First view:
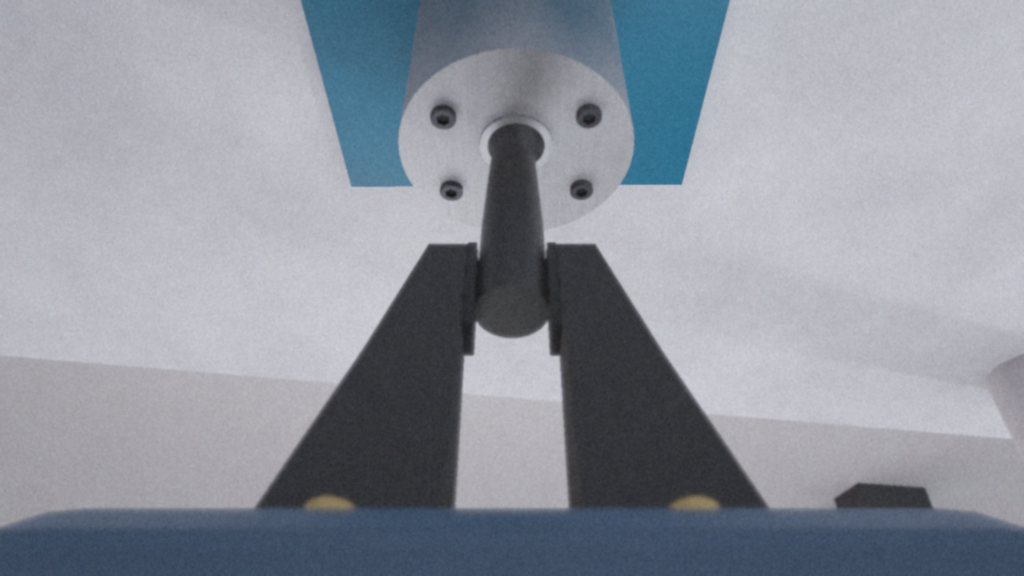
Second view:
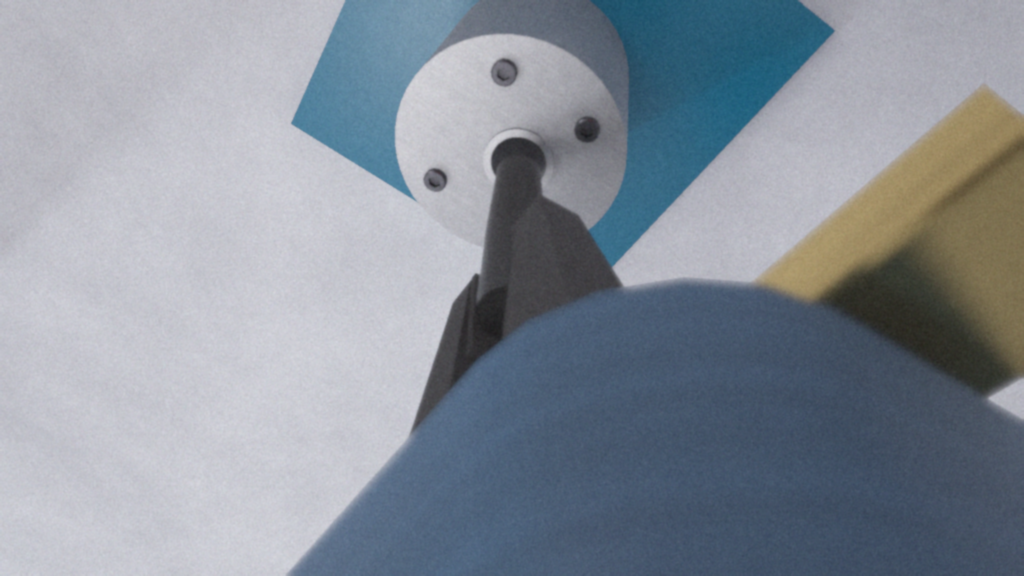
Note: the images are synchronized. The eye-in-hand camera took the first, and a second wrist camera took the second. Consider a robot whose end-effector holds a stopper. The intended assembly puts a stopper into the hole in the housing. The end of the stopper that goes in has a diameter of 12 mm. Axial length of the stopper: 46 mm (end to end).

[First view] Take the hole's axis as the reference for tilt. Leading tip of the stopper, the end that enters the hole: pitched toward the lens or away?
Away
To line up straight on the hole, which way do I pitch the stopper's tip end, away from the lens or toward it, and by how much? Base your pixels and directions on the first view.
Toward the lens, 8.1°
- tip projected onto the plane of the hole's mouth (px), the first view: (513, 144)
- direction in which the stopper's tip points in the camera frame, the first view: [0.01, -0.69, 0.72]
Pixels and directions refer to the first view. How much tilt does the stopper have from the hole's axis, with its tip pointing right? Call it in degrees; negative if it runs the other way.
0.3
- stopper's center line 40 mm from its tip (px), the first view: (512, 290)
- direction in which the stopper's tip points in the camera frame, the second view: [0.03, -0.65, 0.76]
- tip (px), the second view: (518, 174)
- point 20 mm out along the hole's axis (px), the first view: (516, 210)
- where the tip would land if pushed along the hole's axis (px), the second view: (522, 162)
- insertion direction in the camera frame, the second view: [0.15, -0.58, 0.80]
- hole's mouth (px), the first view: (516, 146)
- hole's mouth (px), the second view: (518, 163)
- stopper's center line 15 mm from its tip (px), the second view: (516, 212)
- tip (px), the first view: (513, 162)
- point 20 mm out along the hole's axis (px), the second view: (504, 205)
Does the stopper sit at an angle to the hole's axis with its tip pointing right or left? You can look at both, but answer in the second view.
left
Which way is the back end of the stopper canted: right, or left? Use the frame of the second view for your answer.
It's canted right.
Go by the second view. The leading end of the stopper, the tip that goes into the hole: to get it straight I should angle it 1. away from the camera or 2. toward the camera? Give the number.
1
